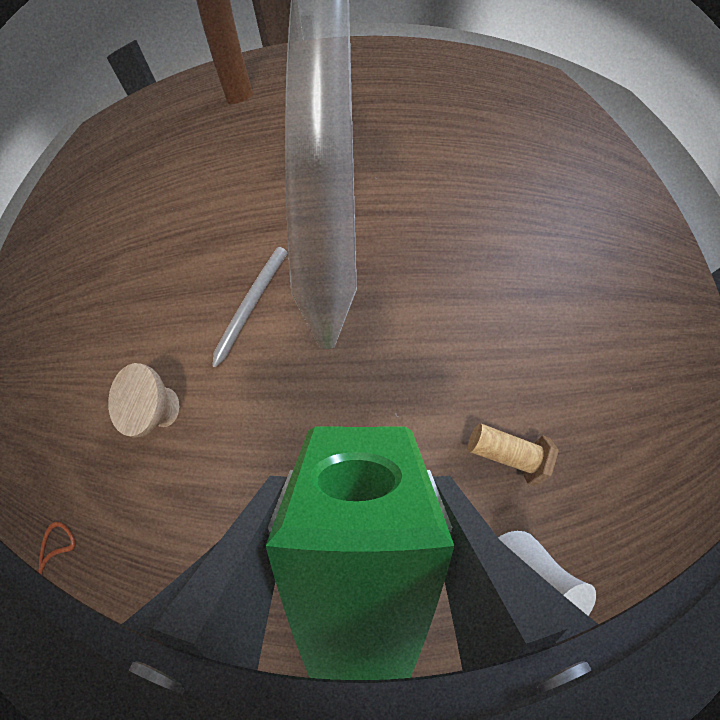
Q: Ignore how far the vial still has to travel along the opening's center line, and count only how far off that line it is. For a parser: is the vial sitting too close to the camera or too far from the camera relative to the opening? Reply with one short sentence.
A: It is too far from the camera.
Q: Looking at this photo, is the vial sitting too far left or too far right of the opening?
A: It's sitting too far left.
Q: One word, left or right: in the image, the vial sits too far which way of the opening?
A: left
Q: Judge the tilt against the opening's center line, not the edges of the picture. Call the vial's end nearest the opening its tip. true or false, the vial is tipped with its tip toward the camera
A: false
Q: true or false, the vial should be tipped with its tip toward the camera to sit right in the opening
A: true
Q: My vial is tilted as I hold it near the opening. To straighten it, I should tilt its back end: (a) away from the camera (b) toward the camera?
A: a
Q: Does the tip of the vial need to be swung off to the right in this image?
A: No.
